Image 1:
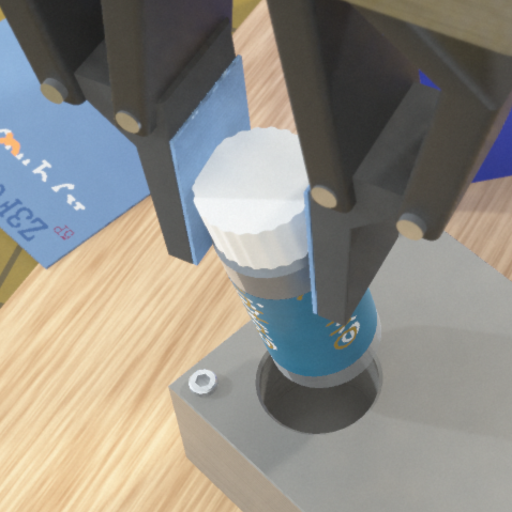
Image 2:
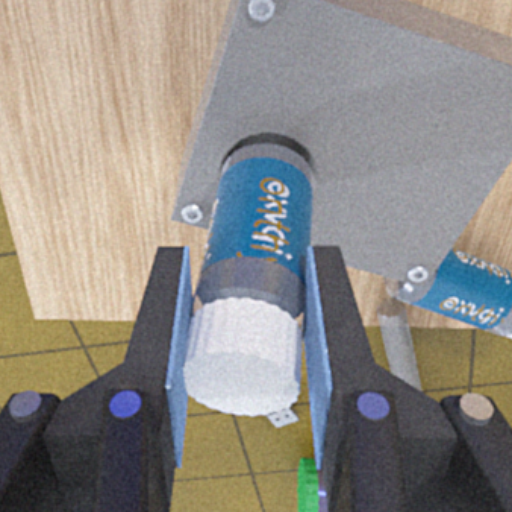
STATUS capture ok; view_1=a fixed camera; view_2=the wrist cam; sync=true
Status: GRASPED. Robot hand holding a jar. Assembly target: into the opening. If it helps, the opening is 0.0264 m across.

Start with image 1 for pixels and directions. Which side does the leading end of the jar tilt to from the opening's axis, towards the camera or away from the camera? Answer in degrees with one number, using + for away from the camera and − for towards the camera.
3.8

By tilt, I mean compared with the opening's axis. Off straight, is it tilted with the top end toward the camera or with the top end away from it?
Top toward

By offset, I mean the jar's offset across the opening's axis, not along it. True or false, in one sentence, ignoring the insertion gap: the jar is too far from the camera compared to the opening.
True, it is too far from the camera.

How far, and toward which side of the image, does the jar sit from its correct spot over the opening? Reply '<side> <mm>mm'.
right 2mm

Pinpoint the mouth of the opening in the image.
(319, 378)

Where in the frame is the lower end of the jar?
(327, 340)

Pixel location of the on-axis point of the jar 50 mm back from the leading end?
(272, 216)

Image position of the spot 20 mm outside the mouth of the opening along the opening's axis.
(315, 328)

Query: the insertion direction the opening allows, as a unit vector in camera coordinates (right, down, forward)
[-0.02, 0.63, 0.78]

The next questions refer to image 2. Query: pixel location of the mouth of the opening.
(267, 176)

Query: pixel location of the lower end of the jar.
(267, 175)

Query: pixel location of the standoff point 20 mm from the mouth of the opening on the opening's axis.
(269, 217)

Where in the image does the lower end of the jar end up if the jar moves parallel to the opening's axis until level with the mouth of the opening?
(267, 160)

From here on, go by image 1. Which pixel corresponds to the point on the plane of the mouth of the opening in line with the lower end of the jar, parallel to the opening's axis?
(328, 360)

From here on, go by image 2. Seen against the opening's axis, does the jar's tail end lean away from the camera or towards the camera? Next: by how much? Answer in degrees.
away, 7.9°

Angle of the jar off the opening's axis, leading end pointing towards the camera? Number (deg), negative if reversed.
7.9

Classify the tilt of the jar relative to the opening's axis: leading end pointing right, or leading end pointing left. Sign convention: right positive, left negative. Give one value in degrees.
7.1

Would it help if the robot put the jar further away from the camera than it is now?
Yes

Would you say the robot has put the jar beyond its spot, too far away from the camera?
No
